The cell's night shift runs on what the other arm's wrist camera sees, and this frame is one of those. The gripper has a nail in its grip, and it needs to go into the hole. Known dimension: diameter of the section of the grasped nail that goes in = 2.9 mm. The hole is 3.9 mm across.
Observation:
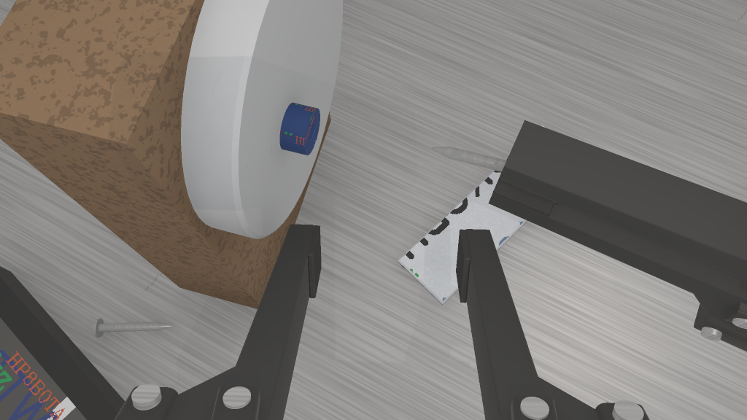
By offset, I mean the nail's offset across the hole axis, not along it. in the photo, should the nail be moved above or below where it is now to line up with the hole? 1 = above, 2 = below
2
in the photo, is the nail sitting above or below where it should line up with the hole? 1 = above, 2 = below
1
